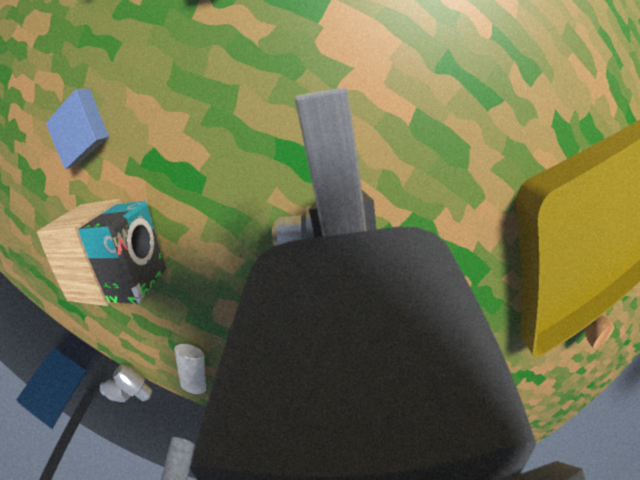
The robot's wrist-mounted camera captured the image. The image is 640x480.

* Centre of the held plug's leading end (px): [274, 236]
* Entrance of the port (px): [141, 241]
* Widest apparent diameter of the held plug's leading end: 26 px
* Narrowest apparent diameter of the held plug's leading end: 5 px
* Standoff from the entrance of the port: 64 mm
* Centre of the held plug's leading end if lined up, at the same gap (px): [273, 235]
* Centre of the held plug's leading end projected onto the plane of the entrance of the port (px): [144, 242]
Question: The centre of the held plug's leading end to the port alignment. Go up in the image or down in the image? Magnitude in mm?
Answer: 1 mm up
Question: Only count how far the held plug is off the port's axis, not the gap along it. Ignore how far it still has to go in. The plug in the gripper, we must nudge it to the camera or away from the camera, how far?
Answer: To the camera, 2 mm.
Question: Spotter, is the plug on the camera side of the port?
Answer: No
